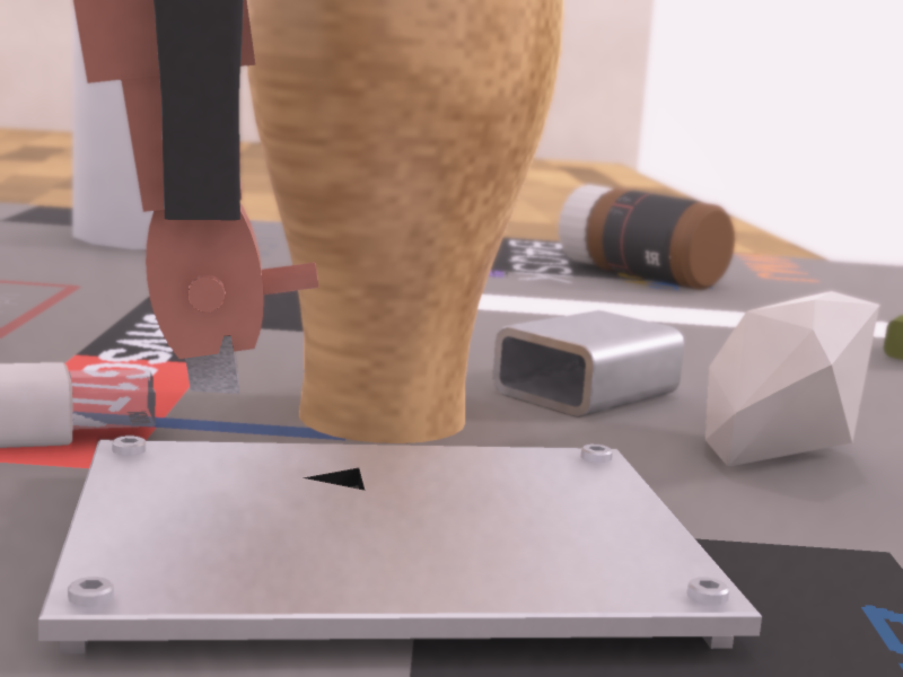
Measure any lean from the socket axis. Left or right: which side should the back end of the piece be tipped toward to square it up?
Right

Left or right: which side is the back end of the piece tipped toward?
Left

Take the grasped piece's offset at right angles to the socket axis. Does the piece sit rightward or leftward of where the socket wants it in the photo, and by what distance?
Leftward, 19 mm

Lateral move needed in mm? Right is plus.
19 mm

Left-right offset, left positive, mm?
19 mm

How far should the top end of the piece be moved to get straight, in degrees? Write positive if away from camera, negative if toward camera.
+4°

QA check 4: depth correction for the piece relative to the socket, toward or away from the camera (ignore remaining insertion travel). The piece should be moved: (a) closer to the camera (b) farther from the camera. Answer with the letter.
a

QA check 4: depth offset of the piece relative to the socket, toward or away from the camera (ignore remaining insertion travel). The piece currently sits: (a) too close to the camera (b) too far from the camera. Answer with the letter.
b
